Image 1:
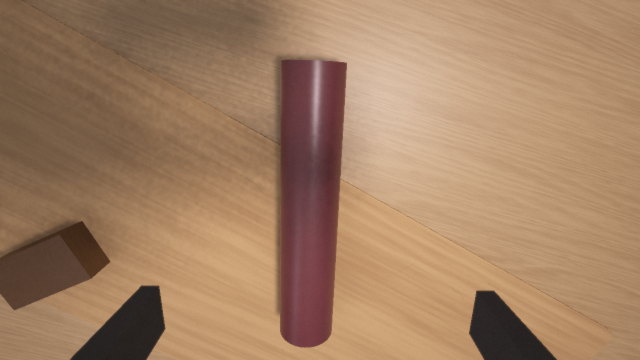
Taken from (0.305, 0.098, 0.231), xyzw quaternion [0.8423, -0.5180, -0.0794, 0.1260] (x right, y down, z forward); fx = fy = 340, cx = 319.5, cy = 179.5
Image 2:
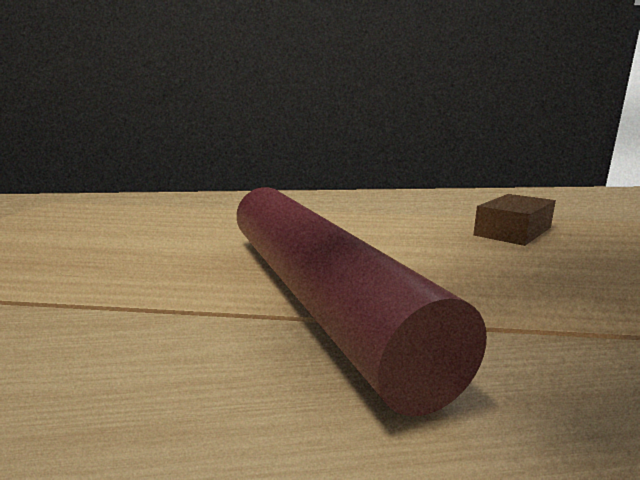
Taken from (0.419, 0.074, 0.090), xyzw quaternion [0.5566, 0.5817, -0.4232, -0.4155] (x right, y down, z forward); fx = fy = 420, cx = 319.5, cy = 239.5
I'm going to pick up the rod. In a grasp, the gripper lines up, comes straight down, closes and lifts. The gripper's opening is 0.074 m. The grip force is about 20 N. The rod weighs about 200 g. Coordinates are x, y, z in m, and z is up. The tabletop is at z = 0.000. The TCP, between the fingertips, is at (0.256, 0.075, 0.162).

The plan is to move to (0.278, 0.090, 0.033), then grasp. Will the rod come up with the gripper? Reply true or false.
false
